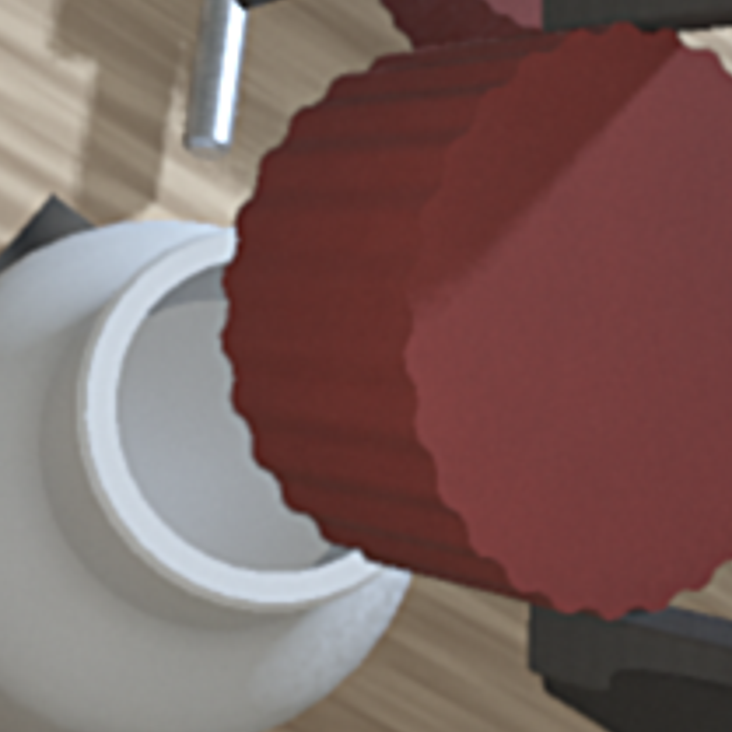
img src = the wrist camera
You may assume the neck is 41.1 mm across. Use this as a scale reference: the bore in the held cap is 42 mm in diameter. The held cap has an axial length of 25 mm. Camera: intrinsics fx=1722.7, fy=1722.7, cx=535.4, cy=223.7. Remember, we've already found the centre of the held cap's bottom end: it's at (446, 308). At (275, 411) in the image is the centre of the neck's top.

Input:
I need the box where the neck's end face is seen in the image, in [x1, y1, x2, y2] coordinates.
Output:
[86, 232, 446, 602]

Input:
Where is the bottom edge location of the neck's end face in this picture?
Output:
(265, 601)

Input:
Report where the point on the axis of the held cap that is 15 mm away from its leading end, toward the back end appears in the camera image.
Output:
(557, 314)

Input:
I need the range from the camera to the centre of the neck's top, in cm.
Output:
18.3 cm

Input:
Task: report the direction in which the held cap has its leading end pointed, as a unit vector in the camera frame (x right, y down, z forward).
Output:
[-0.66, 0.00, 0.75]

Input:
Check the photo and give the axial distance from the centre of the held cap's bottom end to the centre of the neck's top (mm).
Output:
33.4

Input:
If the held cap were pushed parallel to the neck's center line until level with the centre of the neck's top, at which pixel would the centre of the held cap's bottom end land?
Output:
(316, 391)

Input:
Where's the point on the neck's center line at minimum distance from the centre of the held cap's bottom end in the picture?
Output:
(400, 329)

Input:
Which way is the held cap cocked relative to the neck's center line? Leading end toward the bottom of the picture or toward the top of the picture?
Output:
up

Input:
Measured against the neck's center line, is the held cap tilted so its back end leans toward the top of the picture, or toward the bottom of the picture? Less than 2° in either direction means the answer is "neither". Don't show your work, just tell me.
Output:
down

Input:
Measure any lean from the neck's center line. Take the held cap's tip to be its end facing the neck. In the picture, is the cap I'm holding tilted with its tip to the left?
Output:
Yes

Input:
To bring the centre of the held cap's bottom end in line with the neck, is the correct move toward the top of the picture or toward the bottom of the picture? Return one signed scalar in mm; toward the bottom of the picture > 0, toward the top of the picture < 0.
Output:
2.6

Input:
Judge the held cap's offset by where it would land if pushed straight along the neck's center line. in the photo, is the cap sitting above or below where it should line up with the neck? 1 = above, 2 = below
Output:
1

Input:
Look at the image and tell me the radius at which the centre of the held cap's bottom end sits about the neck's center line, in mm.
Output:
5.1
